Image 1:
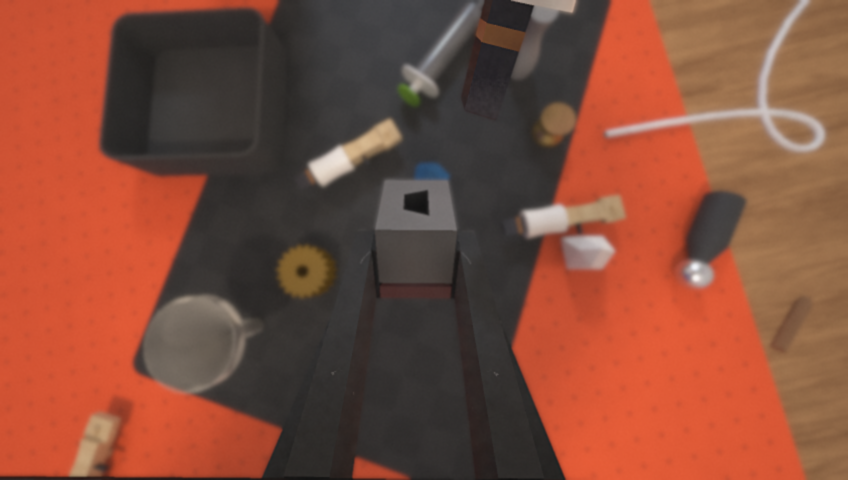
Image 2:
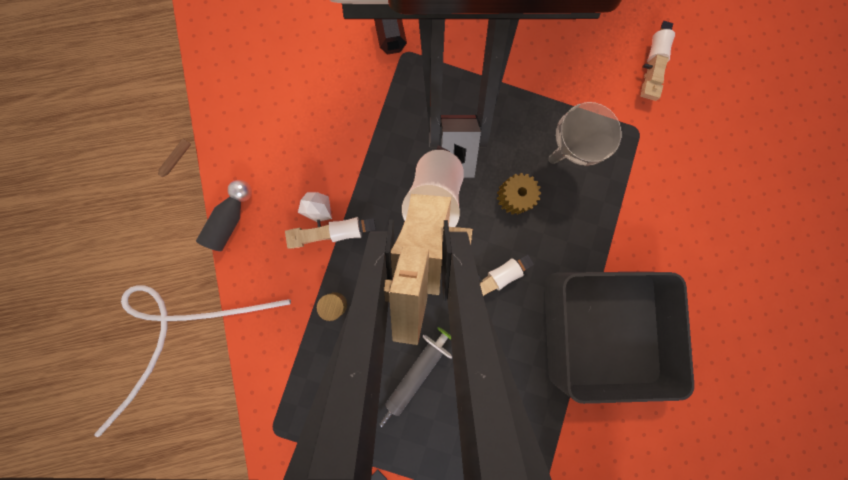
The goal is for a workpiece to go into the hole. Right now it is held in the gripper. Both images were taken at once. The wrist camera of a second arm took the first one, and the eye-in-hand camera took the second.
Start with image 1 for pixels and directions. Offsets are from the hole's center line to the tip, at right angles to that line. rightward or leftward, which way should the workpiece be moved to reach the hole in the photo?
leftward
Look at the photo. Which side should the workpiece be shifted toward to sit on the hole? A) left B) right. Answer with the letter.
A
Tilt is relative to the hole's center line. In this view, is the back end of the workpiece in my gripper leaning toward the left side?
No
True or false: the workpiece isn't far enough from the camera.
True
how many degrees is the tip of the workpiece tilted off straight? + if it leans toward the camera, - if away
-3°
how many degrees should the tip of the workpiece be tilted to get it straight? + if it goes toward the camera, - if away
+3°
